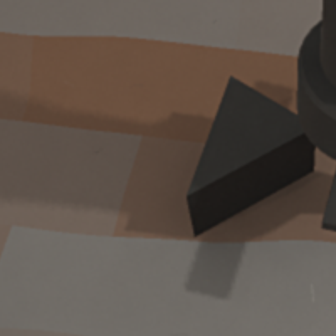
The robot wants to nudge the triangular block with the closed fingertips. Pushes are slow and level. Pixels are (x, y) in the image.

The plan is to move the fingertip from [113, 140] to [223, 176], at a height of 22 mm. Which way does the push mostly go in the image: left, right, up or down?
right

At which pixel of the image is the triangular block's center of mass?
[246, 154]

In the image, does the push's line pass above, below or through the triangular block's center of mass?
Below it

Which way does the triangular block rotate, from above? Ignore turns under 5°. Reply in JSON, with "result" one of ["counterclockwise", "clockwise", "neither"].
{"result": "counterclockwise"}
